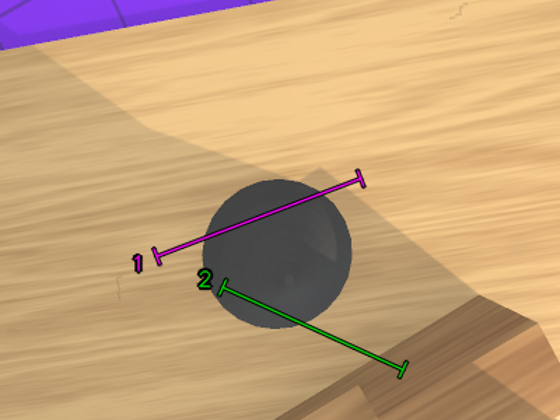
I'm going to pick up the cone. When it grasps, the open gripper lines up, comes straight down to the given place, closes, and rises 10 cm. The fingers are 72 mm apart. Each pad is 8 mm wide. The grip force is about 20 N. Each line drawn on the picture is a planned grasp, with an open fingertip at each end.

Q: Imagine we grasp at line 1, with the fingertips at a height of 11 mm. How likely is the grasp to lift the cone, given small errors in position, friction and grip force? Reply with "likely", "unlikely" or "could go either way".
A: unlikely
